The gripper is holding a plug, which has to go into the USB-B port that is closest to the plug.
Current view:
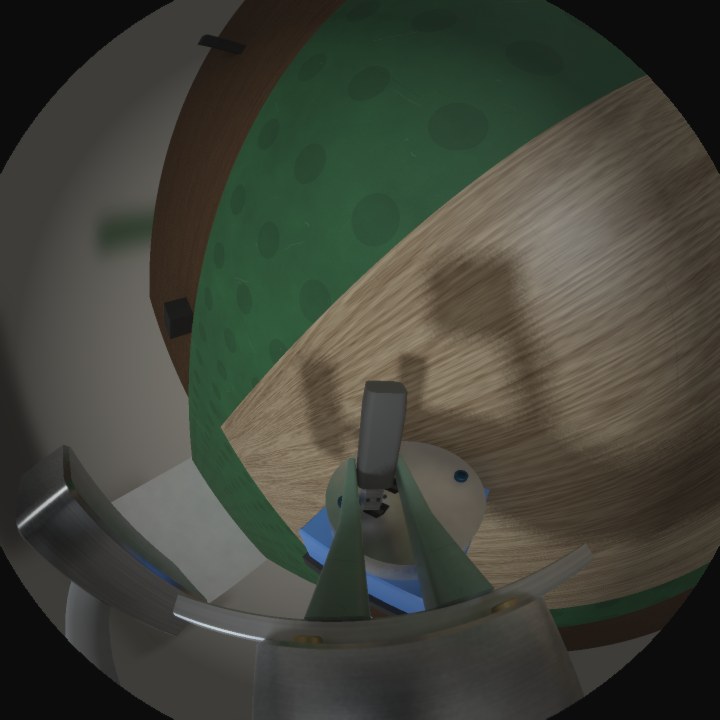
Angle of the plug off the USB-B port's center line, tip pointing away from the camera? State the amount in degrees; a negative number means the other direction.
-6
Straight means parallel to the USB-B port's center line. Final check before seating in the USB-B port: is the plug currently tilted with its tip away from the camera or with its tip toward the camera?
It is tilted with its tip 6° toward the camera.
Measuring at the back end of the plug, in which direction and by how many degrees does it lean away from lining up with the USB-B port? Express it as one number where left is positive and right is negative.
-6°
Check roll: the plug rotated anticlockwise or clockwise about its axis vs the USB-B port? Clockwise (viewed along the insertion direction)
anticlockwise
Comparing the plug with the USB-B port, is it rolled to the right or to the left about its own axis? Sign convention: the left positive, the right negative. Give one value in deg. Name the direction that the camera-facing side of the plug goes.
-39
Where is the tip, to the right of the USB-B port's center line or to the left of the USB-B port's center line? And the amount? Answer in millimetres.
left, 1.8 mm
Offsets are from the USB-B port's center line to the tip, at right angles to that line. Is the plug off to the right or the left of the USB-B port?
It's off to the left.
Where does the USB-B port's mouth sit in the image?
(375, 508)
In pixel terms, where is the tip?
(370, 503)
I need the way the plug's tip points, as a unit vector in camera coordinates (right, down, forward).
[-0.07, 0.96, 0.27]
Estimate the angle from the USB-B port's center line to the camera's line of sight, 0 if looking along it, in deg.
34°
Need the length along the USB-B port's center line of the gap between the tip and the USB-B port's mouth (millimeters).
4.1 mm
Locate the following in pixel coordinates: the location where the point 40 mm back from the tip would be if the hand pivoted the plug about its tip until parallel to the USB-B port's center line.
(369, 414)
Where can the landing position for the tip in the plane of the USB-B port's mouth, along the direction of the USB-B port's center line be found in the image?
(370, 509)
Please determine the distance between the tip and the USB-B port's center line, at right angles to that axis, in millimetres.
1.8 mm
